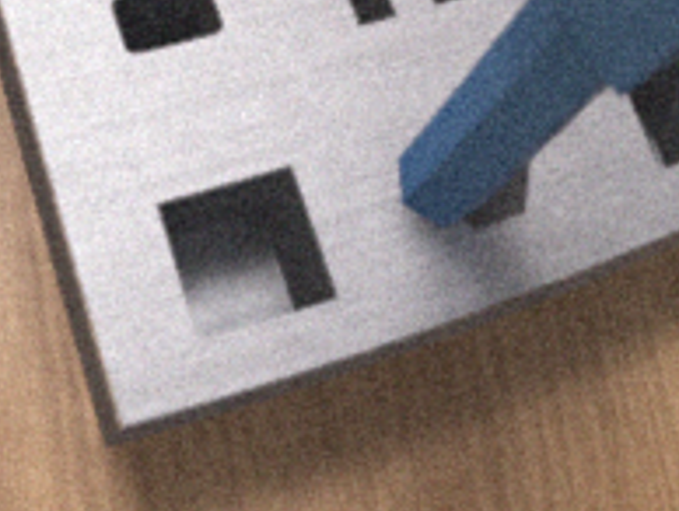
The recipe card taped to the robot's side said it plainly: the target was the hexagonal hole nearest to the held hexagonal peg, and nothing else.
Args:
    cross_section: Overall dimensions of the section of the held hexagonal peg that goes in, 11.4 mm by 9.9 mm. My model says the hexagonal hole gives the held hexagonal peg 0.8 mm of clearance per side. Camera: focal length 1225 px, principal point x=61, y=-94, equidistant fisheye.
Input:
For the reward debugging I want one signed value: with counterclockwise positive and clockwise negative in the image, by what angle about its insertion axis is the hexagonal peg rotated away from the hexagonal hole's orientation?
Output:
12°
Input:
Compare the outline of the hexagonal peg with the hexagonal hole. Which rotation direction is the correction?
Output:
Clockwise
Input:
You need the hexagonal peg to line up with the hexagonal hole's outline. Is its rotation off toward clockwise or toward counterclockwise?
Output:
It's off toward counterclockwise.
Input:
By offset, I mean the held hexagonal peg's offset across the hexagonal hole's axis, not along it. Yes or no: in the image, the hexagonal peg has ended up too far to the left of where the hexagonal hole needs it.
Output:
Yes
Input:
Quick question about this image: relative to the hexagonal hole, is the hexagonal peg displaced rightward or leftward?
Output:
It's displaced leftward.
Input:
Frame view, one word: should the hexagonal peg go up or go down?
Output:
up
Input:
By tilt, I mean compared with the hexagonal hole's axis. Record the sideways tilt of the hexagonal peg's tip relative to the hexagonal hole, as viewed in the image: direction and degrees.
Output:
Left, 2°
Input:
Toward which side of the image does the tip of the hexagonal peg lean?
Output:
Left
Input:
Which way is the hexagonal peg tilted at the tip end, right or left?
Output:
Left
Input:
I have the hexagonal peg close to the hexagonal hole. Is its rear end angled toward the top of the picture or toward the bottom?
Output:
Top
